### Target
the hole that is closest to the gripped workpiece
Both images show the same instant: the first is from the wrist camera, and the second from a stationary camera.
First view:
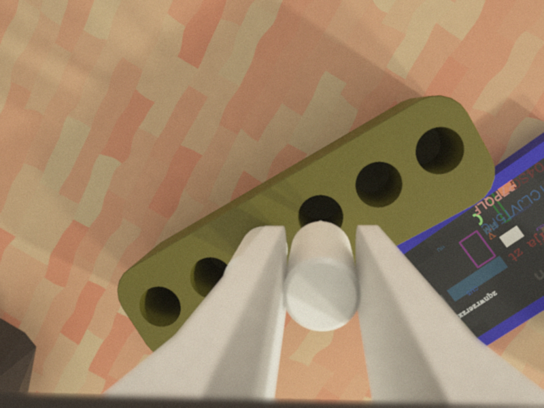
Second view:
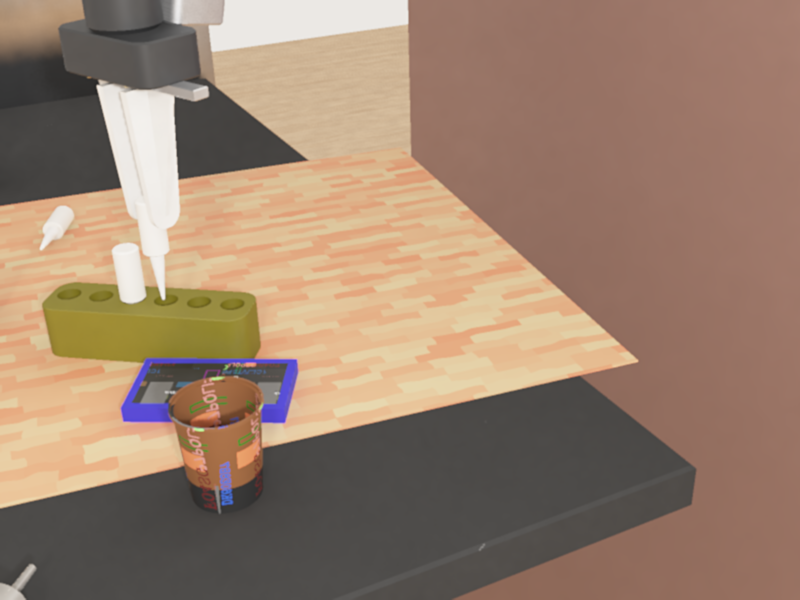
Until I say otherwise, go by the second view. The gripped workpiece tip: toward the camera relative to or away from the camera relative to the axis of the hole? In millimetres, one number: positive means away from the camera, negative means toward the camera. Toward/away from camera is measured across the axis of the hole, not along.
-1.0

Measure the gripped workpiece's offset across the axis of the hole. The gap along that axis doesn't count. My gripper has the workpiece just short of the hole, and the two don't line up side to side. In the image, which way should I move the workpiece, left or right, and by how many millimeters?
Right, 1.4 mm

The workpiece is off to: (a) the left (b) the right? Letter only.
a
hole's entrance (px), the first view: (320, 217)
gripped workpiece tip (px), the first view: (320, 223)
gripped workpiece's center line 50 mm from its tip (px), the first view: (321, 267)
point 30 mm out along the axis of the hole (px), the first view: (320, 238)
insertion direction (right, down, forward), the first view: [0.09, -0.18, 0.98]
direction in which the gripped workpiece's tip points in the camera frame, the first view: [0.09, -0.18, 0.98]
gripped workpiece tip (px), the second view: (163, 298)
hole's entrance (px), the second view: (166, 300)
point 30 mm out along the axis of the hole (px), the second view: (159, 258)
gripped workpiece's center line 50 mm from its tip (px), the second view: (152, 228)
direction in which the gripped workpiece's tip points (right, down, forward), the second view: [0.03, 0.88, 0.47]
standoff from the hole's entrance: 1.8 mm
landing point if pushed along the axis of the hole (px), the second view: (163, 301)
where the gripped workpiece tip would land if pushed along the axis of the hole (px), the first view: (320, 222)
